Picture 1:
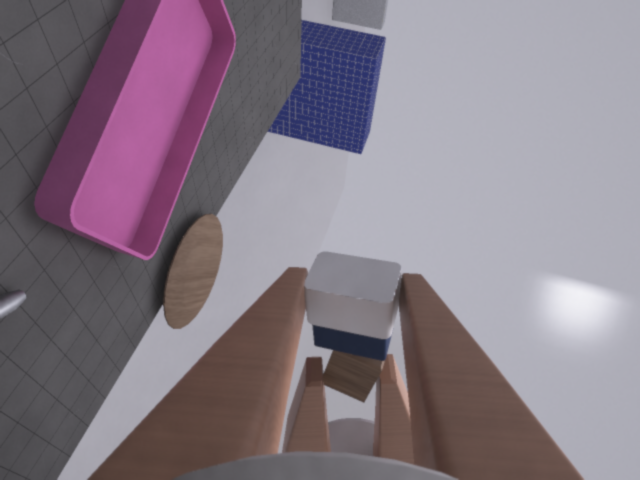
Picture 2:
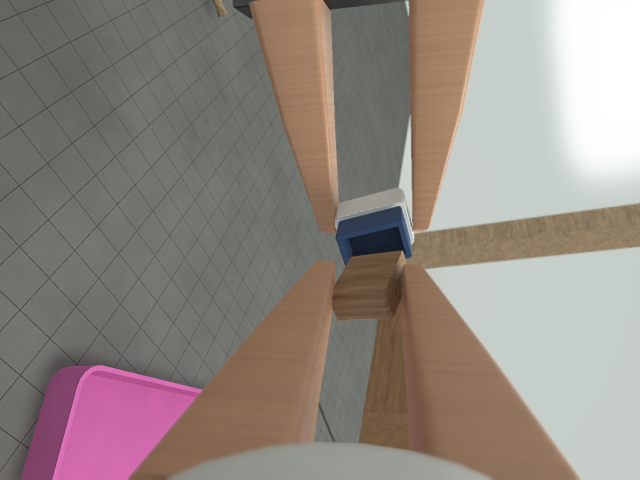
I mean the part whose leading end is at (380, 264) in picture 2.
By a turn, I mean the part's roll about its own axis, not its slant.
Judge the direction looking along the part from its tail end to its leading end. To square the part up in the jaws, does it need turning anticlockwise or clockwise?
clockwise
